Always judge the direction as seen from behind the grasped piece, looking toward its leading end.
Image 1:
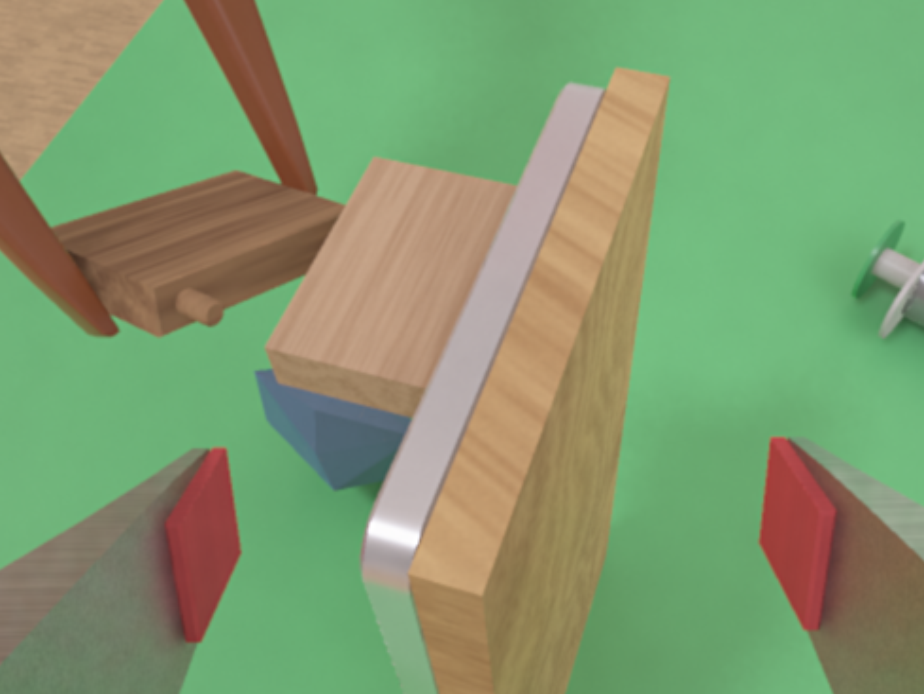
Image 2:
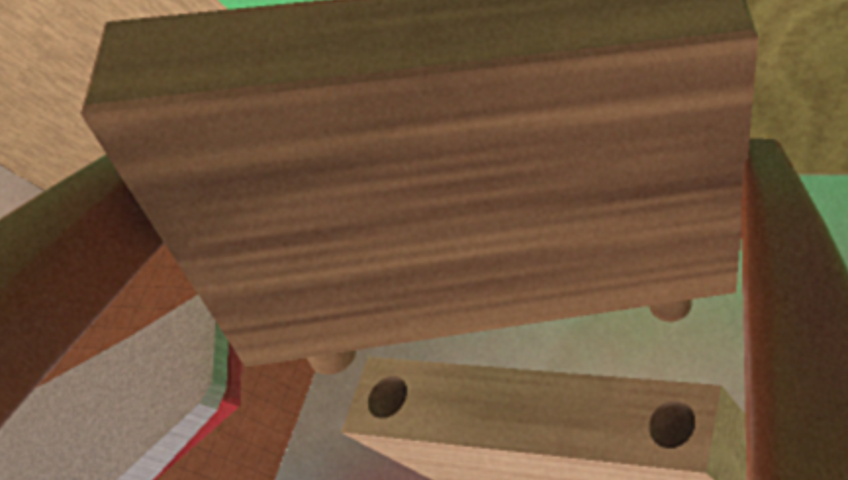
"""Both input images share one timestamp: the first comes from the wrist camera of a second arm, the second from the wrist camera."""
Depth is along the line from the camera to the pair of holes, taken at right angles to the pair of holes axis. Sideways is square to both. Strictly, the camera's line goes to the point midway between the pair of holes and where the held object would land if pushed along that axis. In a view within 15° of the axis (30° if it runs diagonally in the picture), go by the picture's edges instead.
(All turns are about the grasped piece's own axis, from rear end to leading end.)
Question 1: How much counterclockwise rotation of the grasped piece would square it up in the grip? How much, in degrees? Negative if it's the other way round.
-13
